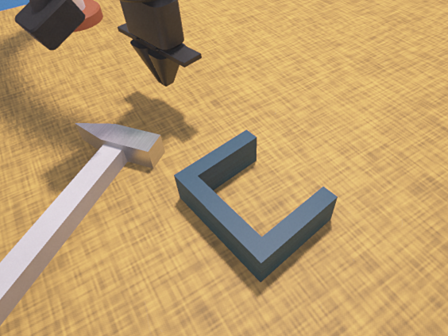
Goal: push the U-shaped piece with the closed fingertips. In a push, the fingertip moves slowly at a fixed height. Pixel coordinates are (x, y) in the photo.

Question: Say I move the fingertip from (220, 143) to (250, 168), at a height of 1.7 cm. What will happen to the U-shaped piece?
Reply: It slides, and turns clockwise by about 15° (seen from above).
